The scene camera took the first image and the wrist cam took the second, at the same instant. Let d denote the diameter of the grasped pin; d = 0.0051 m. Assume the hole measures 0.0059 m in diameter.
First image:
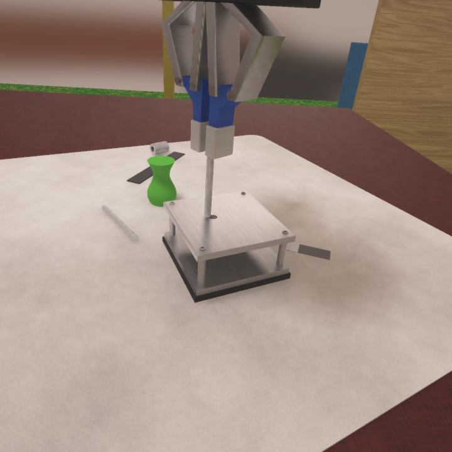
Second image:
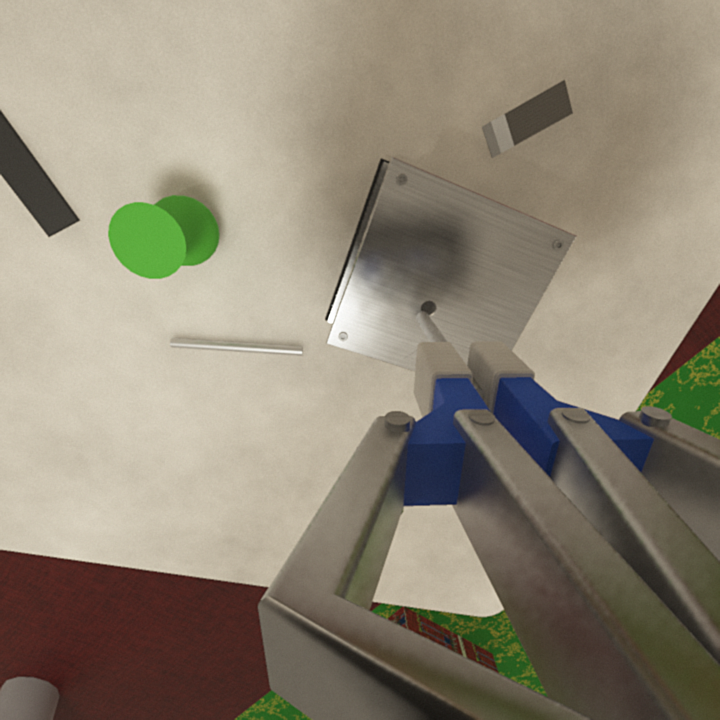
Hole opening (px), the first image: (212, 216)
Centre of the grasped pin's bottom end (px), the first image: (207, 215)
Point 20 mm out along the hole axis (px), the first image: (214, 192)
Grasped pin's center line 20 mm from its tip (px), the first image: (208, 191)
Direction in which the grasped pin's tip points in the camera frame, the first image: [-0.07, 0.86, 0.51]
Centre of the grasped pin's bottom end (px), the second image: (422, 317)
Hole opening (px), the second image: (428, 308)
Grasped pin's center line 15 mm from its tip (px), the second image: (430, 330)
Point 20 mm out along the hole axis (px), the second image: (440, 324)
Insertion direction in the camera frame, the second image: [-0.05, -0.41, 0.91]
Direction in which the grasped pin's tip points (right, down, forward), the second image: [-0.06, -0.41, 0.91]
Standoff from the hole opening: 1.2 mm
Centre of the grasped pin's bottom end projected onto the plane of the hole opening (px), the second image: (421, 316)
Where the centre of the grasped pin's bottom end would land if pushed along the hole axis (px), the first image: (207, 217)
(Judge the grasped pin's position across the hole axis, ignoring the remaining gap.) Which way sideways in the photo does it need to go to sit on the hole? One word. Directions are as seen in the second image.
right
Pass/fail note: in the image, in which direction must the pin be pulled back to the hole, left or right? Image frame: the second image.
Right
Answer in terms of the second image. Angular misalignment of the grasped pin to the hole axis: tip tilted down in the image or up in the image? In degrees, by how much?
0 degrees
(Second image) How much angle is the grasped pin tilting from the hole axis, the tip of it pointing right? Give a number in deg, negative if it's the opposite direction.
0
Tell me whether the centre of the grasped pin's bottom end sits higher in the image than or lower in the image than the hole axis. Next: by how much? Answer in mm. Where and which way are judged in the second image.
3.3 mm lower
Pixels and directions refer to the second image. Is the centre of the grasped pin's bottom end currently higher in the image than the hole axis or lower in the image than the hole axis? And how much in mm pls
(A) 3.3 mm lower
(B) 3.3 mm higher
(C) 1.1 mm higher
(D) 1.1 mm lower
A
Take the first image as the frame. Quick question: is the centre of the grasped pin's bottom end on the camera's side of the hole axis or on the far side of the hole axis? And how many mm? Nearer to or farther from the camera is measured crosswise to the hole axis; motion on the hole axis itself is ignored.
0.6 mm to the camera's side
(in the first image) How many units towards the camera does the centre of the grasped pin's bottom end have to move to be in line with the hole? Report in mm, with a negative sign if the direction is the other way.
-0.6
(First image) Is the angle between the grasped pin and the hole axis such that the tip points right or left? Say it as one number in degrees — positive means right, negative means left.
0
